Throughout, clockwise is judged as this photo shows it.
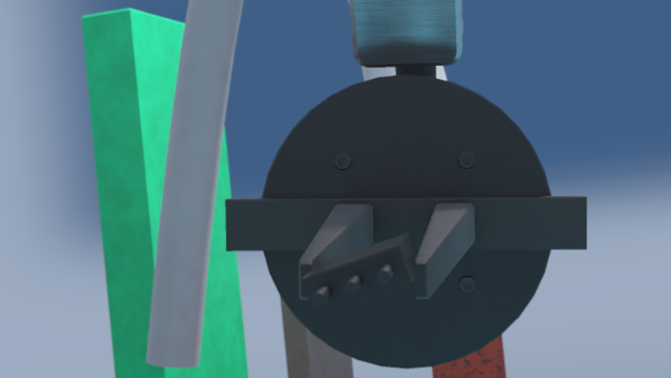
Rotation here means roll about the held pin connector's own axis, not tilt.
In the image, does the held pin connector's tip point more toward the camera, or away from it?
Toward
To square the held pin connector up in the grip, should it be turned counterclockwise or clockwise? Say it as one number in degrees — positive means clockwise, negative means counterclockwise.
19
